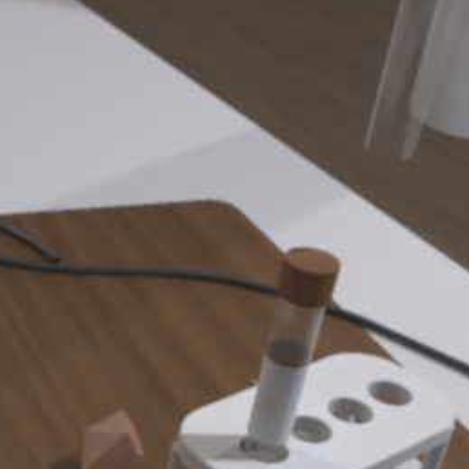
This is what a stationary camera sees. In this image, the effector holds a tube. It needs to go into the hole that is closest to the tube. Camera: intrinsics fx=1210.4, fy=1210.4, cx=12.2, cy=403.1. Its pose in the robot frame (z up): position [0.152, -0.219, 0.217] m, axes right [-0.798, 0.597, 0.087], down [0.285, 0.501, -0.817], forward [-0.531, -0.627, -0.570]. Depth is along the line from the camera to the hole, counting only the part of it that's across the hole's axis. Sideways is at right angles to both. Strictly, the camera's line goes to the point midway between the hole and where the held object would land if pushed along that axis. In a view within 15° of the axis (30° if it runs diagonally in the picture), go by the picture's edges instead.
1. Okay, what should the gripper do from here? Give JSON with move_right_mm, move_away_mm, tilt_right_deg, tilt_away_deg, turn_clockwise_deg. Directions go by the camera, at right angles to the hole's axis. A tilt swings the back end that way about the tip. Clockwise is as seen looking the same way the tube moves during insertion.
{"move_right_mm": -0.5, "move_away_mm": 0.3, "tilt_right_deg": 1, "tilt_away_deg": -2, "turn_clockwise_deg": 0}
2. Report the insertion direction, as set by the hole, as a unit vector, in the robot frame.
[0.00, 0.00, -1.00]
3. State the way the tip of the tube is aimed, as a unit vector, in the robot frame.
[0.02, 0.04, -1.00]
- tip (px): [388, 151]
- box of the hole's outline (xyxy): [285, 414, 331, 442]
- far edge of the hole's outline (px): [311, 416]
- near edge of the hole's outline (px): [304, 440]
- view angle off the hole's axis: 56.7 deg
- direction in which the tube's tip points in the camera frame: [-0.08, 0.84, 0.53]
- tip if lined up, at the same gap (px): [386, 150]
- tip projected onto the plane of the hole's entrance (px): [310, 429]
